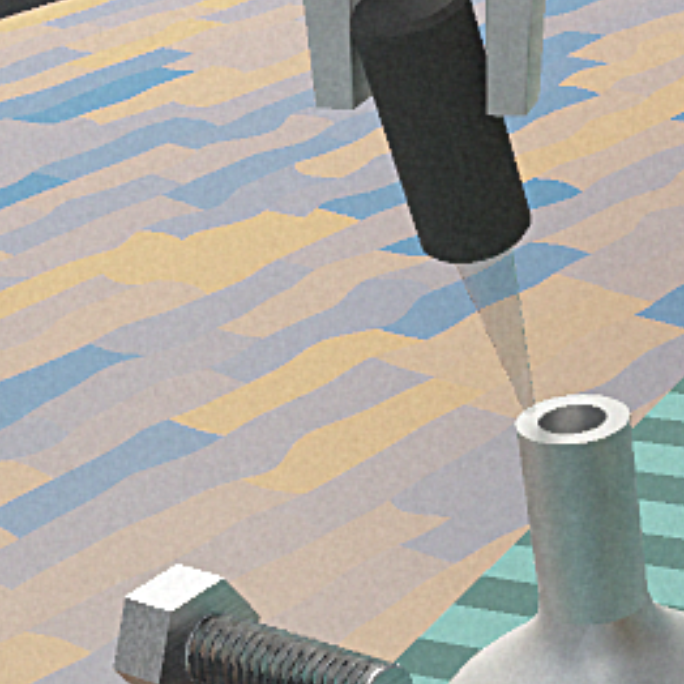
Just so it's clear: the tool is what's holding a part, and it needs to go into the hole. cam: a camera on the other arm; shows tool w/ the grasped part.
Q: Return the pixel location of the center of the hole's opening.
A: [572, 419]
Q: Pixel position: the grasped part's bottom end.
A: [530, 410]
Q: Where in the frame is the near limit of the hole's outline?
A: [574, 433]
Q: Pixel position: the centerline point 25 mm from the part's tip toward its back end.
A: [487, 268]
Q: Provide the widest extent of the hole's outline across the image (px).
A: 70
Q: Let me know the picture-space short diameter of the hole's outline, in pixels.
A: 30
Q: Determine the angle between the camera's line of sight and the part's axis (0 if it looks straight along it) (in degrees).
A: 57
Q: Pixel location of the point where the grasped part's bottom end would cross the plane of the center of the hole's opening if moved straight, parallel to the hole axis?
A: [531, 420]
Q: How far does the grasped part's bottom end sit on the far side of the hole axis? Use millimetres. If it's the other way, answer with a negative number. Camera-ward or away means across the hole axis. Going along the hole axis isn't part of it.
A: 1.3
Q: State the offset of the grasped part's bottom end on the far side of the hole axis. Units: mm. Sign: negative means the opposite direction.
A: 1.3
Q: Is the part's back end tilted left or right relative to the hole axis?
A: Left
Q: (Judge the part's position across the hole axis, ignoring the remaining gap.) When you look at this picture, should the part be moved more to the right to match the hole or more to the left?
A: right
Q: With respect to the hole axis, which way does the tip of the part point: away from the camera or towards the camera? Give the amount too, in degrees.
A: 9° away
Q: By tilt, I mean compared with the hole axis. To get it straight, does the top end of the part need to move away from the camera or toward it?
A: Away
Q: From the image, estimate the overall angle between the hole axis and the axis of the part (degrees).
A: 12
